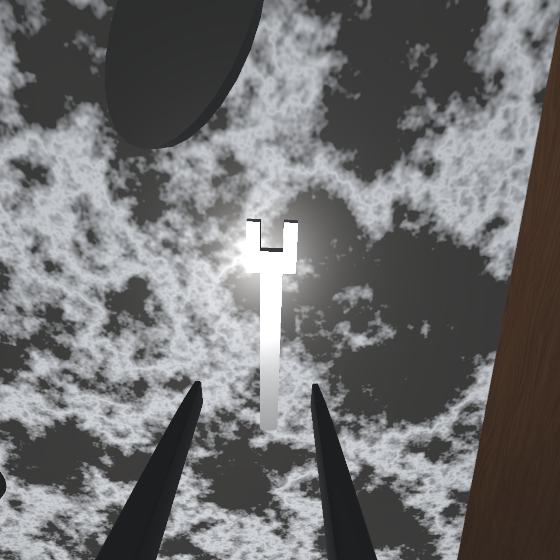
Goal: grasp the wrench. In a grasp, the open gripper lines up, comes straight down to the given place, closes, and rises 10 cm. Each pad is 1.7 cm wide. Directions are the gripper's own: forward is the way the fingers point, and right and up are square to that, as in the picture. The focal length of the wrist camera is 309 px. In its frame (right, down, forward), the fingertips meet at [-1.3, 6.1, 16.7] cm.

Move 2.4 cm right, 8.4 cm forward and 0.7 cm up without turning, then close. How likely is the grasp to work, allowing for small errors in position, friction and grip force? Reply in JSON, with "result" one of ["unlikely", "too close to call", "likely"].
{"result": "likely"}

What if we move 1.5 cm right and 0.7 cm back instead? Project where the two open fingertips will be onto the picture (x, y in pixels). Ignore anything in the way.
[227, 402] and [340, 404]

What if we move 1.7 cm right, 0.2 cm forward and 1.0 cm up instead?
[233, 375] and [343, 377]
